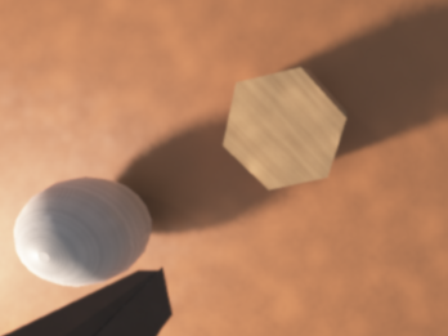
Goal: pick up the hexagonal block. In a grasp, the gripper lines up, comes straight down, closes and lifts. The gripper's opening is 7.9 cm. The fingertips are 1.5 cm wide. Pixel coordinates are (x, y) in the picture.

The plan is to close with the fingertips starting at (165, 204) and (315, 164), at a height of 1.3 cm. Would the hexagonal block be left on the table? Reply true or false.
true
